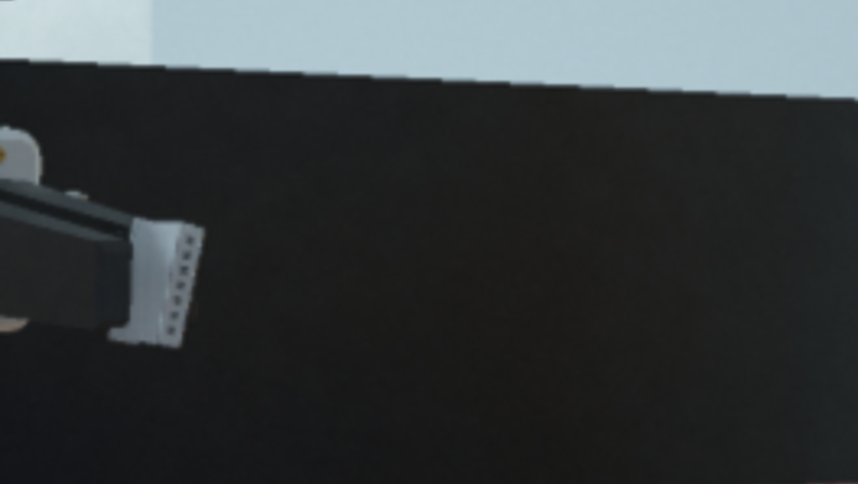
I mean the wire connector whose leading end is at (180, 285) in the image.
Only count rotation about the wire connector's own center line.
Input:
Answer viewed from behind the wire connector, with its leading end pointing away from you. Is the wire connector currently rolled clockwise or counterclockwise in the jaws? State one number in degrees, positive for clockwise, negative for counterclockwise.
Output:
-14
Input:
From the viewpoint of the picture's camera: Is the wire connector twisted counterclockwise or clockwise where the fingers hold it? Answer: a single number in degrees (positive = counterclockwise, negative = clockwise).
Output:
-14
